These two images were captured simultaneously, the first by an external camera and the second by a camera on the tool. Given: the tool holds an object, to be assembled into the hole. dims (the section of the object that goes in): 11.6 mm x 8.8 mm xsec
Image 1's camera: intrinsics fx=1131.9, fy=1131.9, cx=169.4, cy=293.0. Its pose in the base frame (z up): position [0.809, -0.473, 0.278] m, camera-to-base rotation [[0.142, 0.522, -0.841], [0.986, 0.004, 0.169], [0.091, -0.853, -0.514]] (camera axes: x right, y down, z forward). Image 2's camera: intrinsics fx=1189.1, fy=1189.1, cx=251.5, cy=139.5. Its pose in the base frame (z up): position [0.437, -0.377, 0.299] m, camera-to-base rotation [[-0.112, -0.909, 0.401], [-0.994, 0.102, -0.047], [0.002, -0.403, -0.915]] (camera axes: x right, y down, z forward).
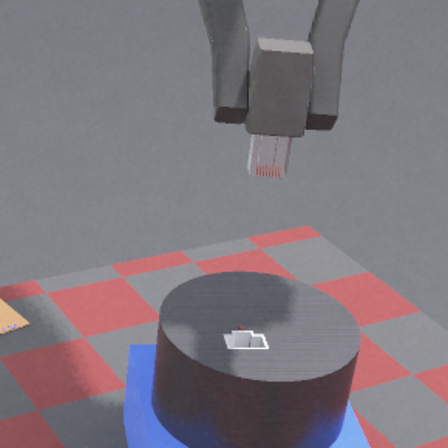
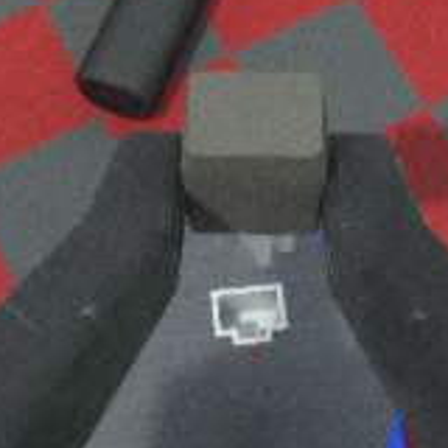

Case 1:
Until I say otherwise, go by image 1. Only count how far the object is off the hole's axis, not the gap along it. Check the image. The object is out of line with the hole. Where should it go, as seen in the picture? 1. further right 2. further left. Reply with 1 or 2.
1
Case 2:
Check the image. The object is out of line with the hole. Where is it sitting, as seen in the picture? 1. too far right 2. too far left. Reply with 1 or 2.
2
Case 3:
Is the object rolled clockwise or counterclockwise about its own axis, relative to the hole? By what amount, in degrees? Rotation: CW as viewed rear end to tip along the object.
Clockwise, 7°
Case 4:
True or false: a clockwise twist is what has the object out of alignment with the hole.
True
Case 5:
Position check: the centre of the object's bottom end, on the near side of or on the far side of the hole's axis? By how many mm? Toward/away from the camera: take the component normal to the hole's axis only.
Far side, 4.6 mm
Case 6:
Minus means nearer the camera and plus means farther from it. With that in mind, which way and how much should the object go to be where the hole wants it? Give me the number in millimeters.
-4.6 mm
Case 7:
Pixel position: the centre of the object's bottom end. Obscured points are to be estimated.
(266, 173)
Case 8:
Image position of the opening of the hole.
(246, 341)
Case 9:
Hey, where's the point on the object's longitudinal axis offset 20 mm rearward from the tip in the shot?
(275, 113)
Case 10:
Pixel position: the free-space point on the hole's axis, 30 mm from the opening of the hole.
(257, 264)
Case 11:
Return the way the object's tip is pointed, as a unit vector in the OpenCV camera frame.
[-0.09, 0.85, 0.51]
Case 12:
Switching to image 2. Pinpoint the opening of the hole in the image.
(249, 309)
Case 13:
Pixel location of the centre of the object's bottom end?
(253, 230)
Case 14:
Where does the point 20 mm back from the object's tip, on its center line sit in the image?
(254, 180)
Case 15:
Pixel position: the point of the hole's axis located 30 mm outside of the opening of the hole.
(249, 262)
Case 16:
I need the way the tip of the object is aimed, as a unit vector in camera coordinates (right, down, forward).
[0.00, 0.40, 0.91]
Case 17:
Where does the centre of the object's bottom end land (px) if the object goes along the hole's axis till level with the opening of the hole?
(252, 333)
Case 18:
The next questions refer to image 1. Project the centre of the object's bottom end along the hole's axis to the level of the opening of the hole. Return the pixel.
(242, 333)
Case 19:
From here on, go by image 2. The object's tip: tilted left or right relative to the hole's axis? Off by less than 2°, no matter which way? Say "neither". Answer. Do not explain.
neither
